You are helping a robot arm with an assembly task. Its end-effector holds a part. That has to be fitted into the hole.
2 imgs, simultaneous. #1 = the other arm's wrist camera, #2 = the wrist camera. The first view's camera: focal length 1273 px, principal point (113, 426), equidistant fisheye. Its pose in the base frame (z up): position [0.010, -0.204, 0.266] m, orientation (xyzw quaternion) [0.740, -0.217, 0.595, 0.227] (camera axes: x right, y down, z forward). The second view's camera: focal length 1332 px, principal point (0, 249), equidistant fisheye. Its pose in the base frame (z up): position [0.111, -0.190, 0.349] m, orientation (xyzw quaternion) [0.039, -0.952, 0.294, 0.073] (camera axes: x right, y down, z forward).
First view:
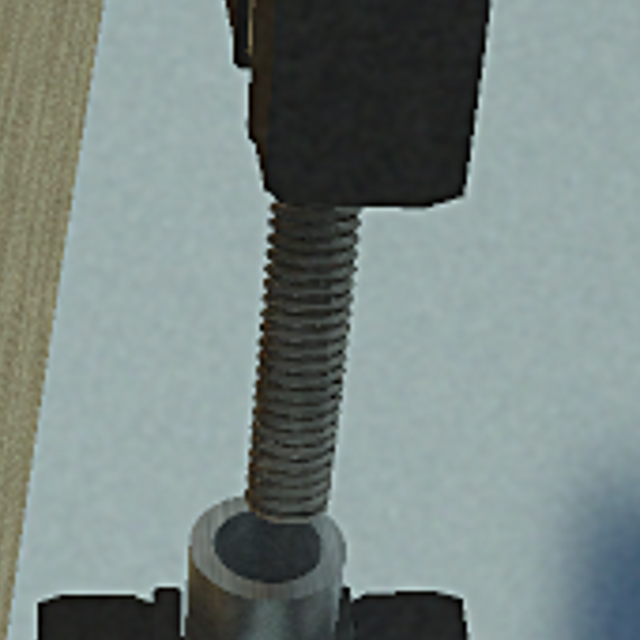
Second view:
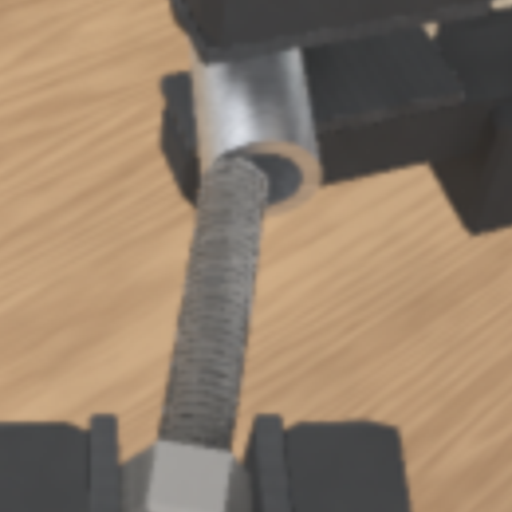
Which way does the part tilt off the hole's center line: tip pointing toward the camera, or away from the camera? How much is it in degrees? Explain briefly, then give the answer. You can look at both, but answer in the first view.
Tip at (286, 505)
20 mm back along its center line: (314, 226)
If it were straight, that would be at (312, 251)
The difference has a component of 30.3 px away from the camera
At about 7.65 px/mm, that's 30.3 / 7.65 = 4.0 mm
Its back end leans asin(4.0 / 20) = 12° that way, so its tip points toward the camera
Final answer: Toward, 12°
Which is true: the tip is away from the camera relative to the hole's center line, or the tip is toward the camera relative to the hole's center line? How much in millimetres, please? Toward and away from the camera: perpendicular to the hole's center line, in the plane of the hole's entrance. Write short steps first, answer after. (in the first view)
The first view: tip at (286, 505), hole at (268, 544)
The second view: tip at (235, 180), hole at (262, 180)
Let g be the gap along the axis, d the offset away from the first view's camera, and s the offset to the right in the first view
s ≈ 0.9 mm
In the first view it looks 2.8 mm out along the axis: 0.74 g + 0.67 d = 2.8
In the second view it looks -2.4 mm across the axis (right is positive): -0.93 d + 0.36 s = -2.4
Solving: g = 1.1 mm, d = 2.9 mm
Final answer: Away, 2.9 mm
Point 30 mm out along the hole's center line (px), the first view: (306, 135)
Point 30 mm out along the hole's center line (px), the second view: (296, 479)
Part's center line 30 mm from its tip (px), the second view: (189, 473)
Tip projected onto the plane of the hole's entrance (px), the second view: (233, 170)
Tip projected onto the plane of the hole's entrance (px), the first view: (284, 518)
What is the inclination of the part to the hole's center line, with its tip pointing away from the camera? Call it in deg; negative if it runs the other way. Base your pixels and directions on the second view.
4
